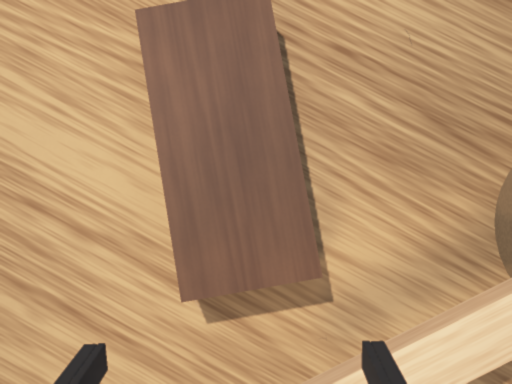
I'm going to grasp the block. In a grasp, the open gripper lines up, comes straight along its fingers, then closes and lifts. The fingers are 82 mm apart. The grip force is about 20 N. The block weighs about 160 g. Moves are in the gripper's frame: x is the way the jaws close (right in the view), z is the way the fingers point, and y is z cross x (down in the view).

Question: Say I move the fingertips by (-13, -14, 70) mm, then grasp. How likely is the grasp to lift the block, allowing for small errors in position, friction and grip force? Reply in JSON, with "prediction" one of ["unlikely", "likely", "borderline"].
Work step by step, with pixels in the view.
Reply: Open fingertips: (132, 246) and (300, 244)
Their height above the table: 14 mm
Way in: a finger hits the block at (309, 267).
Answer: {"prediction": "unlikely"}

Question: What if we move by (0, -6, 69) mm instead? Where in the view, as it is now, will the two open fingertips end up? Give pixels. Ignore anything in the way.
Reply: (158, 263) and (327, 261)

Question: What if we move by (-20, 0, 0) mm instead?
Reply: (46, 356) and (299, 354)
